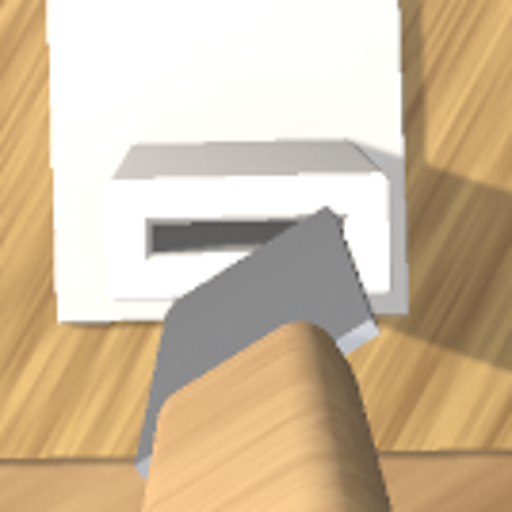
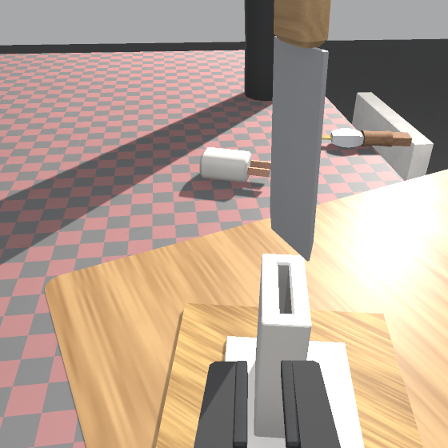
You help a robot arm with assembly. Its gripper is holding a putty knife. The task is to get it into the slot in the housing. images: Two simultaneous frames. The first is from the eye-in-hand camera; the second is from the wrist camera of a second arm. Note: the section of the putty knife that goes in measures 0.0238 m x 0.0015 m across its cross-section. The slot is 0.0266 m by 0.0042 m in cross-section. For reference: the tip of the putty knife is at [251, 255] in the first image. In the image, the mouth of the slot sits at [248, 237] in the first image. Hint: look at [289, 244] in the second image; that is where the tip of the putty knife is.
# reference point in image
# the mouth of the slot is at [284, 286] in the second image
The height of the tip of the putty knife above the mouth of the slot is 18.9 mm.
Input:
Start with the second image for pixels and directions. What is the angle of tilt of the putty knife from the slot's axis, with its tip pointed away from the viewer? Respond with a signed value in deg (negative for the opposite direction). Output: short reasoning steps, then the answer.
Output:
If it were straight, the putty knife would be seen about 55° from end-on
It's seen about 55° from end-on
Its tail end leans 55 - 55 = 0°
Final answer: 0

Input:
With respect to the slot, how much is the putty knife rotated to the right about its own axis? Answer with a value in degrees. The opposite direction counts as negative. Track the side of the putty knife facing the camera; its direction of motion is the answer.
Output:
31

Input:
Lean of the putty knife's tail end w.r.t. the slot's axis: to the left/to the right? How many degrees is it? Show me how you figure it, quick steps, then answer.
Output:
Tip at [289, 244]
50 mm back along its center line: [296, 102]
If it were straight, that would be at [303, 103]
The difference has a component of 6.7 px to the left
At about 3.48 px/mm, that's 6.7 / 3.48 = 1.9 mm
Its tail end leans asin(1.9 / 50) = 2° that way, so its tip points to the right
Final answer: Left, 2°
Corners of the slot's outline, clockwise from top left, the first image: [150, 224], [345, 219], [346, 250], [151, 255]
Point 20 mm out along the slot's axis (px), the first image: [251, 259]
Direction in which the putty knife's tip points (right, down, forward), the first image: [0.06, -0.04, 1.00]
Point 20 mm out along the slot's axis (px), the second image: [288, 241]
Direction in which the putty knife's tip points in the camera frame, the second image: [0.02, 0.86, 0.50]
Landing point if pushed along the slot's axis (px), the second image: [285, 286]
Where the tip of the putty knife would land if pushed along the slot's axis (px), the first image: [248, 235]

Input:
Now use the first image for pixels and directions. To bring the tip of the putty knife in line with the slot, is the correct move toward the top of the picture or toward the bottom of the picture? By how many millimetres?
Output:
Down, 0.3 mm

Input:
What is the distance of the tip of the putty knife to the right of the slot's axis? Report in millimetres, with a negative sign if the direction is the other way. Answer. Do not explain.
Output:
0.0
